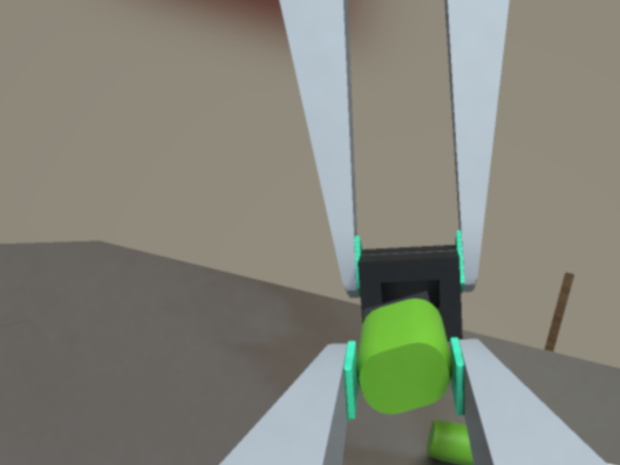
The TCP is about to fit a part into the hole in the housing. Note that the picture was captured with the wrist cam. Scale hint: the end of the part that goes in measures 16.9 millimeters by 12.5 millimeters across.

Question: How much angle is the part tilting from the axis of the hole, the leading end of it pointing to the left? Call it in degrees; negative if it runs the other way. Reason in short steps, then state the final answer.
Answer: Leading end at (402, 322)
30 mm back along its center line: (403, 355)
If it were straight, that would be at (401, 356)
The difference has a component of 2.5 px to the right
At about 4.42 px/mm, that's 2.5 / 4.42 = 0.6 mm
Its rear end leans asin(0.6 / 30) = 1° that way, so its leading end points to the left
=> 1
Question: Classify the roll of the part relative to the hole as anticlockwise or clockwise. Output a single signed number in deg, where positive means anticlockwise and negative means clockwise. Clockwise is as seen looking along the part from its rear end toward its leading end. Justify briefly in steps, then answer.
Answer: Across its leading end, its midline runs from (371, 331) to (433, 313)
Matched to the hole, that would run from (370, 324) to (434, 320)
So it's rolled about 13° anticlockwise
=> 13
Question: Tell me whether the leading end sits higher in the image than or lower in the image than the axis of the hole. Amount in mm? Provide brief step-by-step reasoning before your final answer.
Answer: Leading end at (402, 322), hole at (411, 302)
Gap along the axis ≈ 29.2 mm
Pushed straight in, it lands at (403, 297)
Its miss has a component of 5.5 px toward the top of the picture
Scale that way ≈ 3.29 px/mm
Offset = 5.5 / 3.29 = 1.7 mm
=> higher, 1.7 mm
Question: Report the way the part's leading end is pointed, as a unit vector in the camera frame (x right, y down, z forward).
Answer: [-0.05, -0.33, 0.94]
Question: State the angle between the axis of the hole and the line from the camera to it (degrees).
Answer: 13 degrees
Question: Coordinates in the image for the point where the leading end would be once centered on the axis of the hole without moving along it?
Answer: (411, 328)
